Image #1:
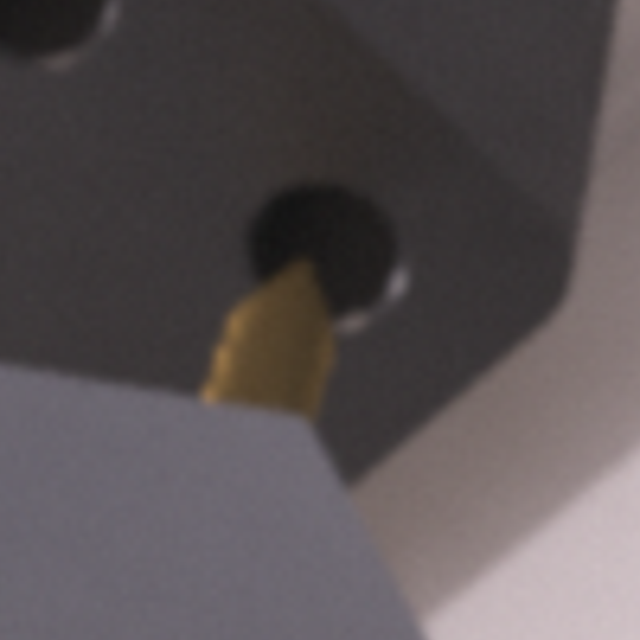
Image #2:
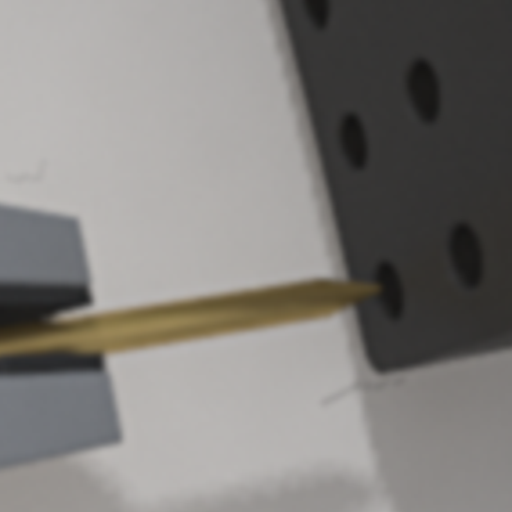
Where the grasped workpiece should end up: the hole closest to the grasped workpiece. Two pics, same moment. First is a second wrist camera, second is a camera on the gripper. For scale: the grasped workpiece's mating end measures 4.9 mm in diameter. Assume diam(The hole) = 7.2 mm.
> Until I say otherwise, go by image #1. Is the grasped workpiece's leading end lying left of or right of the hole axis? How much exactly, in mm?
Left, 0.7 mm
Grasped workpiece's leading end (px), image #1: [304, 267]
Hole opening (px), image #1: [323, 257]
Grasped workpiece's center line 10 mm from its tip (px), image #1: [272, 366]
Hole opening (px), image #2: [387, 291]
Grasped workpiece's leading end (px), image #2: [378, 288]
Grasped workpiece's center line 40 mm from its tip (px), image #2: [57, 341]
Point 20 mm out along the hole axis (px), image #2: [235, 317]
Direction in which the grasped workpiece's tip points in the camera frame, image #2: [0.97, -0.15, 0.20]
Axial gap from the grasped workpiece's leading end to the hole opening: 1.4 mm
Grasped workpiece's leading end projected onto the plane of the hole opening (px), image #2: [388, 287]
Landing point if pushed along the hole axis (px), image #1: [308, 254]
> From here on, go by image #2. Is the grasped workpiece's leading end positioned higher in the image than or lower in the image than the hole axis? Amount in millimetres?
Higher, 0.5 mm
